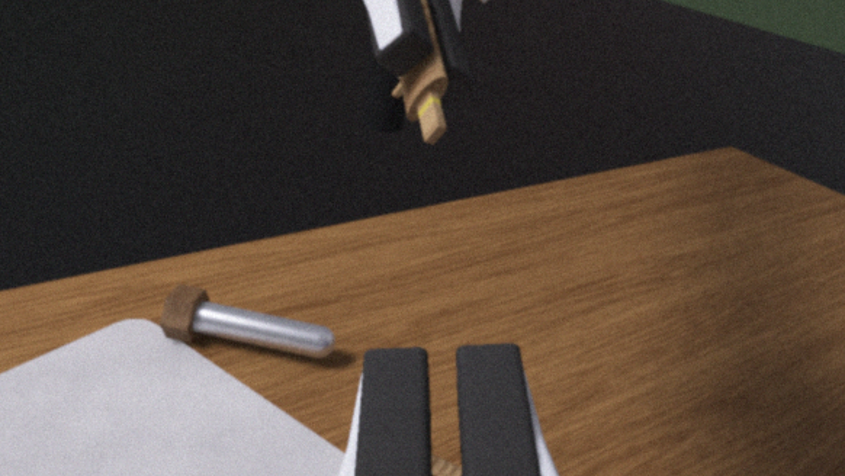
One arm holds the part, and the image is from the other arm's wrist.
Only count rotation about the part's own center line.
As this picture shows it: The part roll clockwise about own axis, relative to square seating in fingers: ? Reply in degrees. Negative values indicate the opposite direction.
-17
